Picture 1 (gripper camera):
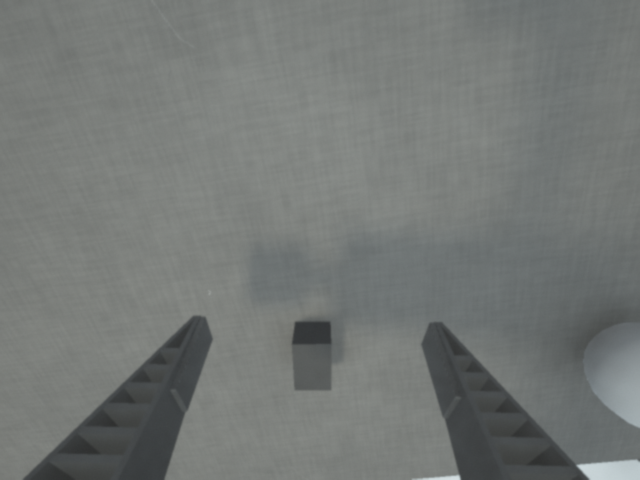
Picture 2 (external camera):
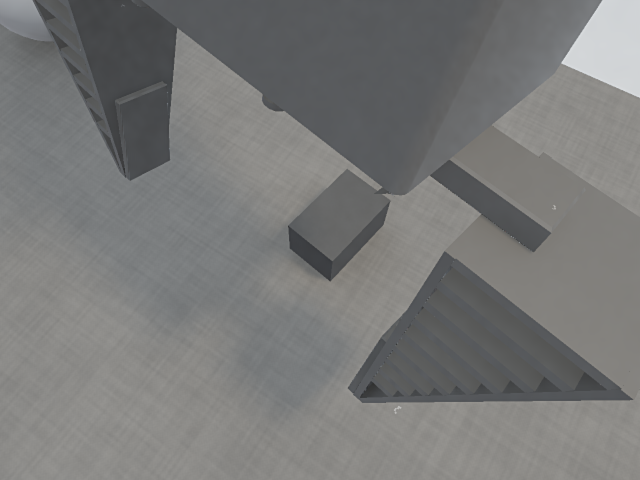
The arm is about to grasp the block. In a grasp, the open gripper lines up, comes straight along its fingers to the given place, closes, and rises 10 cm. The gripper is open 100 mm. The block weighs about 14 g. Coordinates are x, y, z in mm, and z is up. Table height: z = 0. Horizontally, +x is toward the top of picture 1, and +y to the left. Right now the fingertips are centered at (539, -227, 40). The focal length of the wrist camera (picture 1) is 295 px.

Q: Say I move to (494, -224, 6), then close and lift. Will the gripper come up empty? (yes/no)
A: no

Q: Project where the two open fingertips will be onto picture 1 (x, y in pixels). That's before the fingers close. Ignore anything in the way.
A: (234, 350) and (393, 354)

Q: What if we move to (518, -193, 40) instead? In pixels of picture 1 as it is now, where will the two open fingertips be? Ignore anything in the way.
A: (145, 362) and (348, 367)

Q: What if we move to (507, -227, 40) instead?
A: (218, 379) and (416, 384)

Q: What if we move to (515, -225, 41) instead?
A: (211, 368) and (414, 373)

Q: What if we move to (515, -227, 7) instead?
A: (235, 324) and (401, 328)
